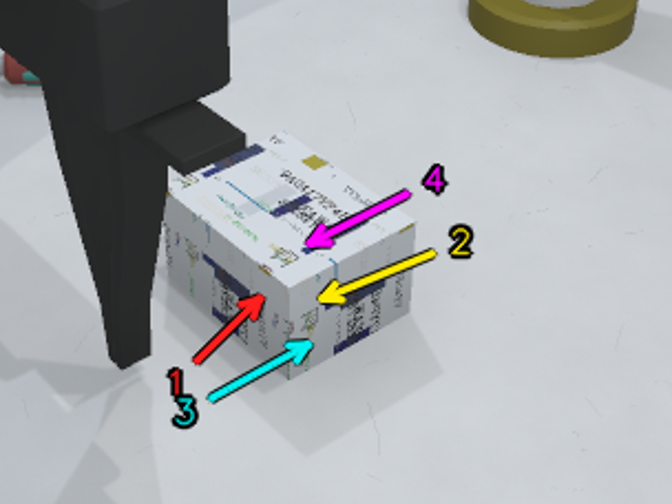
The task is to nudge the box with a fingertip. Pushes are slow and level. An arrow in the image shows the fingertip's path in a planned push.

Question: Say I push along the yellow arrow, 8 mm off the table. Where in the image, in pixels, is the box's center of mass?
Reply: [286, 249]

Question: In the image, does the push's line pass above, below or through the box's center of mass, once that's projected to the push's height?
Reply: Below it

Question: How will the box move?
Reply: It slides, and turns clockwise by about 20° (seen from above).
